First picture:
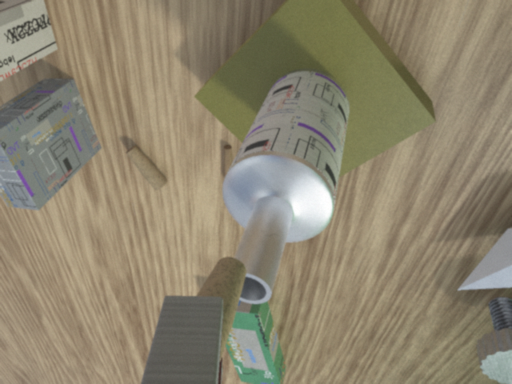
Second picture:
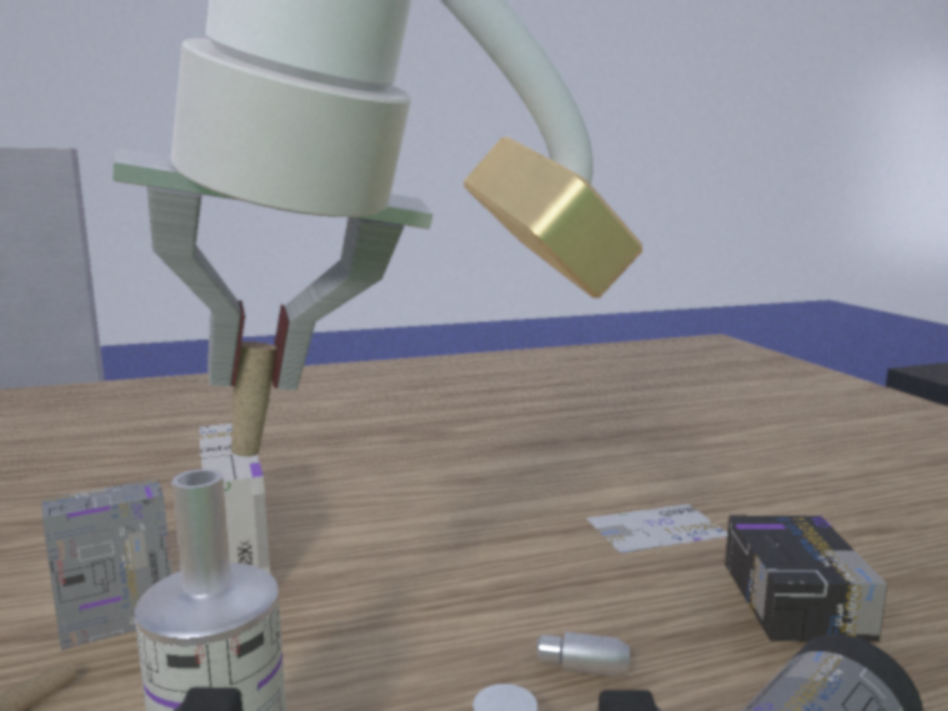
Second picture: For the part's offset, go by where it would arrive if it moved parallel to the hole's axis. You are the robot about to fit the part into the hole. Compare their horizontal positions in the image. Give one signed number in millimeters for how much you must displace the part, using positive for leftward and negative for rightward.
+16 mm

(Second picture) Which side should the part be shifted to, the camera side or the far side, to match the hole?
The camera side, 4 mm.

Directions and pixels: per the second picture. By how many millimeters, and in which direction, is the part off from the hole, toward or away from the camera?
4 mm away from the camera

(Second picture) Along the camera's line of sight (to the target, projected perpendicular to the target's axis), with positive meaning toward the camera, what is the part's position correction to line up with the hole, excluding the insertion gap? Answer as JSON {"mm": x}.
{"mm": 4}

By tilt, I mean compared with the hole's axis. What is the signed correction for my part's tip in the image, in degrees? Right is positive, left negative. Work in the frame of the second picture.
10°
